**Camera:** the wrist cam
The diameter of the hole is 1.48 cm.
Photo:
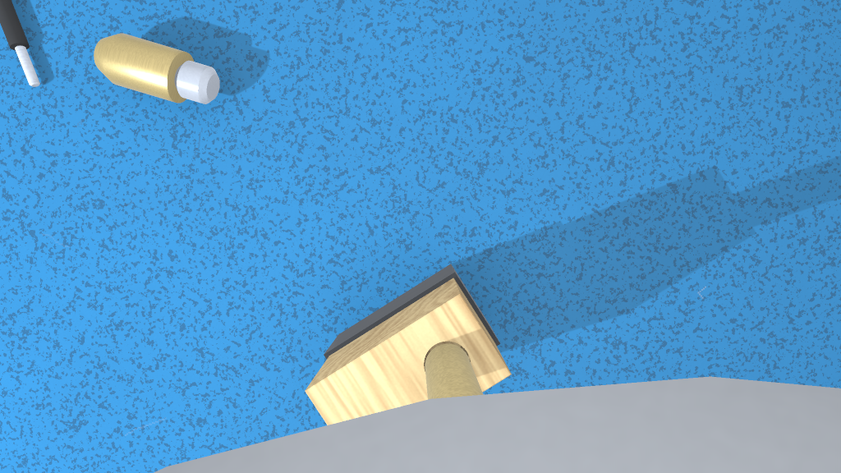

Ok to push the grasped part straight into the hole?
Yes. It's lined up and straight, so slide it straight in.
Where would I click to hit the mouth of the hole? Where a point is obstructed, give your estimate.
(447, 364)
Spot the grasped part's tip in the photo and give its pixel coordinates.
(447, 366)
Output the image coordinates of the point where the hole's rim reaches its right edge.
(470, 361)
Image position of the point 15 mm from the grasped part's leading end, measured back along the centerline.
(451, 382)
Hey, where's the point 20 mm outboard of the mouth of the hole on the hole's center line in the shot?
(450, 386)
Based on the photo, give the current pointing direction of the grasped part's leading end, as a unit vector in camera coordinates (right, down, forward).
[-0.03, -0.05, 1.00]
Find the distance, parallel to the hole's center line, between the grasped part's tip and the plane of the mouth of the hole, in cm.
0.20 cm
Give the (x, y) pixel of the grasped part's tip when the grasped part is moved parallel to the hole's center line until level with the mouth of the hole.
(447, 364)
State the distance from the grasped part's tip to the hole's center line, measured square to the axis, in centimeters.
0.01 cm
